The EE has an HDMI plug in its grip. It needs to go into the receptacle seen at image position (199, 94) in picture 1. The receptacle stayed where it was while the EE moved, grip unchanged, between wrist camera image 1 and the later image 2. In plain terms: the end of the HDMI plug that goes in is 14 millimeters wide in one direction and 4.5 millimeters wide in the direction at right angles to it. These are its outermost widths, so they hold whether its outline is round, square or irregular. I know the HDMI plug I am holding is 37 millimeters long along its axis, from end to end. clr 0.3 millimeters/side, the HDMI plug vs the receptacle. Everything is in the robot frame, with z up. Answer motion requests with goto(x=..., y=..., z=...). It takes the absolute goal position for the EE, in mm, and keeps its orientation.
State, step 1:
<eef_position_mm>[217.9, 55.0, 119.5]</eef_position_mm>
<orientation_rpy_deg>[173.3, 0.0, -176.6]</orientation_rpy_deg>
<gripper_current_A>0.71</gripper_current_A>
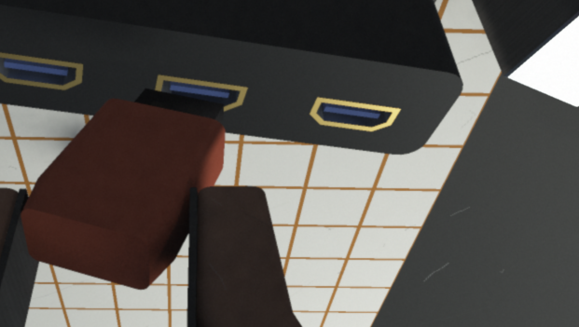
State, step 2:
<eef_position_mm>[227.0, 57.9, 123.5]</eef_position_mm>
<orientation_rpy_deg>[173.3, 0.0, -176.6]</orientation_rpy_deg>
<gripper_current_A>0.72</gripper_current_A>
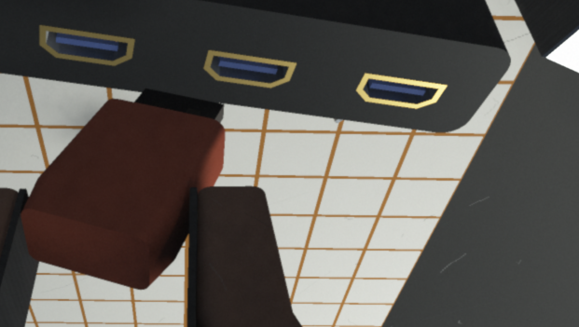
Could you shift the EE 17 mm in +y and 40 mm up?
goto(x=227.0, y=74.9, z=163.5)

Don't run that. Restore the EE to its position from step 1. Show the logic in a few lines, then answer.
Now at [227.0, 57.9, 123.5]
Move by [-9.1, -2.9, -4.0]
x: 227.0 - 9.1 = 217.9
y: 57.9 - 2.9 = 55.0
z: 123.5 - 4.0 = 119.5
Final answer: goto(x=217.9, y=55.0, z=119.5)
